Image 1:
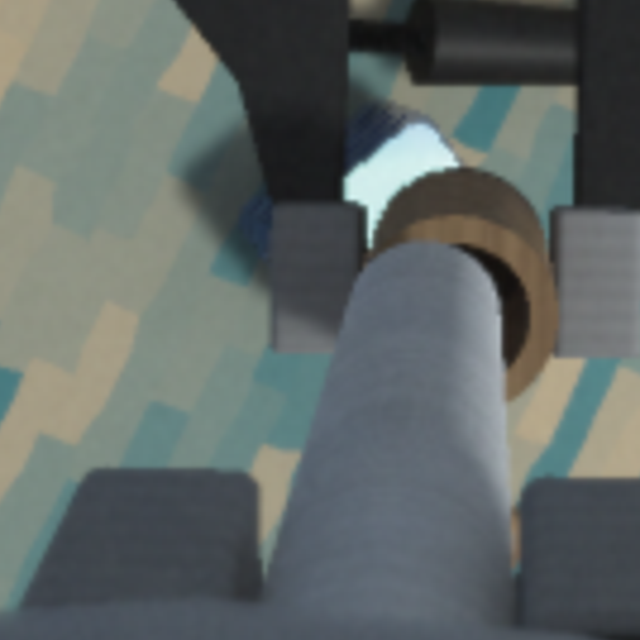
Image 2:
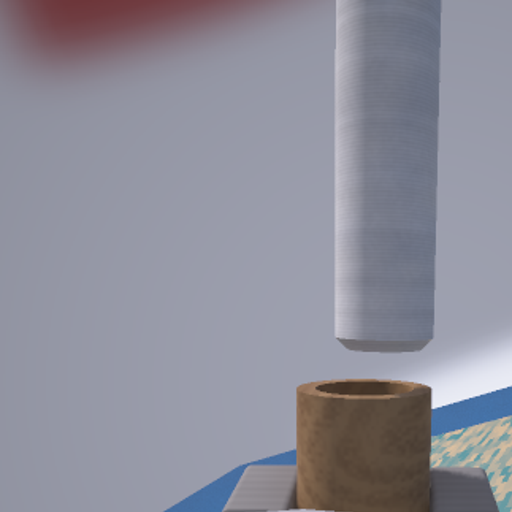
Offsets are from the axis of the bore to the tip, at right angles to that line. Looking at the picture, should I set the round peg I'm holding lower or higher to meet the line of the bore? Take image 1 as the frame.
lower
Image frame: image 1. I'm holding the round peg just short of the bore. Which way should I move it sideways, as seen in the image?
Right.
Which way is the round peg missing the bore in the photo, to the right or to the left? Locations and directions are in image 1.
It's missing it to the left.
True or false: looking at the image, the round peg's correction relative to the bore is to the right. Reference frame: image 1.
True
